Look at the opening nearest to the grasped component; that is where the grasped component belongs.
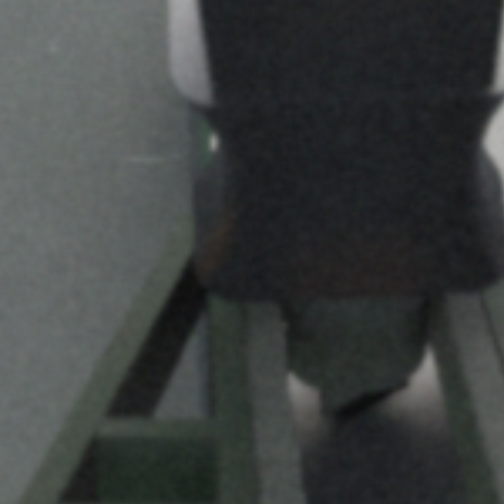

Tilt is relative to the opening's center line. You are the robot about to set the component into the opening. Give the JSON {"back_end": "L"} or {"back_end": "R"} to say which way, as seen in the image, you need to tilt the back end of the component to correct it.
{"back_end": "R"}

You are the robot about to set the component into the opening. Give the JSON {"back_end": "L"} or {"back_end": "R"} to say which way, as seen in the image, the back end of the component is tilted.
{"back_end": "L"}

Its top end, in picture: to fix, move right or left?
right

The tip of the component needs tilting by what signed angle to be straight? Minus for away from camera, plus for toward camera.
+4.1°

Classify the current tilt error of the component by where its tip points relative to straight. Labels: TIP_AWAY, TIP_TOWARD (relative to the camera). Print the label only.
TIP_AWAY
